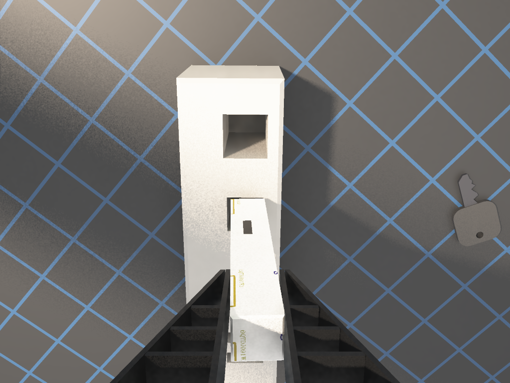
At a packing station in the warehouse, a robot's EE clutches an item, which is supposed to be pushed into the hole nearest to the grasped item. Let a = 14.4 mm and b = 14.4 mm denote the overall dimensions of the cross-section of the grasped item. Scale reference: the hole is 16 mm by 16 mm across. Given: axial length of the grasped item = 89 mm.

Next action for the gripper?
Swing the item's back end 3° to the left, pivoting on its tip. Move the item 1.0 mm to the left and 1.5 mm away from the viewer. Then slide it straight in.
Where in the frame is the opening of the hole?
(245, 214)
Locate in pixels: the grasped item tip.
(247, 213)
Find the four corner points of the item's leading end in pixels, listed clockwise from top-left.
(232, 199), (262, 199), (262, 227), (232, 228)
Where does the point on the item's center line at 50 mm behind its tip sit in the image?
(252, 269)
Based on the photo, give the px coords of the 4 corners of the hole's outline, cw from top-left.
(226, 197), (263, 197), (263, 231), (227, 231)
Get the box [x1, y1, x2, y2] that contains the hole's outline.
[226, 197, 263, 231]
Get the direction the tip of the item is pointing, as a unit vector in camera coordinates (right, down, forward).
[-0.04, -0.33, 0.94]
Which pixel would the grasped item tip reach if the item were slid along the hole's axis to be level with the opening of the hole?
(247, 211)
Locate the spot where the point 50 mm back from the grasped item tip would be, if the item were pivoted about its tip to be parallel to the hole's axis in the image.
(245, 269)
